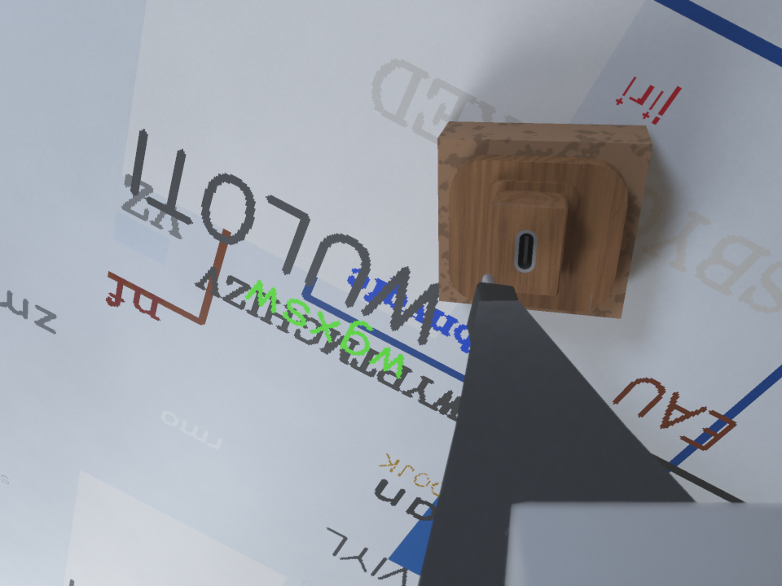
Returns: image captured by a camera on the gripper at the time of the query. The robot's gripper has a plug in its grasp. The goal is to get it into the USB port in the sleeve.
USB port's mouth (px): [525, 251]
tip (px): [485, 289]
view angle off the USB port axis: 27°
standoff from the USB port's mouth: 4.2 mm
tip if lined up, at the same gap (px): [524, 260]
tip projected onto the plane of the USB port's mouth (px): [487, 280]

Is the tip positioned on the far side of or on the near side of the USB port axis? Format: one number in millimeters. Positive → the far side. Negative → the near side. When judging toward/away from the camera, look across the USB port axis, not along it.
9.0

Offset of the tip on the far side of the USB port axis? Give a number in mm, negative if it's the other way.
9.0

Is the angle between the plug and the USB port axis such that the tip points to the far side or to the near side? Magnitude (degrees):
far side, 2°

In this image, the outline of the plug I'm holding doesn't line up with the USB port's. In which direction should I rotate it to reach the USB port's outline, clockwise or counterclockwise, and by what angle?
Counterclockwise, 11°.

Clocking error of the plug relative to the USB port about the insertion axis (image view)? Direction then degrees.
CW 11 deg

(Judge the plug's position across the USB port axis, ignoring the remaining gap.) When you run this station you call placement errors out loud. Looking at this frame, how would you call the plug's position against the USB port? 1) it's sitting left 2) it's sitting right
1

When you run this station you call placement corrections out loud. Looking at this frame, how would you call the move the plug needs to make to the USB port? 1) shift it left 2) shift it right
2

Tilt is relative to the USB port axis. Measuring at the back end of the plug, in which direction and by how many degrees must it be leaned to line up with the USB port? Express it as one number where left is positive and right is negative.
+15°

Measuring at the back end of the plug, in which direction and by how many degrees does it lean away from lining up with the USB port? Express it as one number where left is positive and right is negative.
-15°

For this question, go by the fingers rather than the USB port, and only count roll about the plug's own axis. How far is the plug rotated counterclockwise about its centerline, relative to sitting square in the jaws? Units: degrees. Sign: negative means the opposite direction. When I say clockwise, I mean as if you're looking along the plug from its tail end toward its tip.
-11
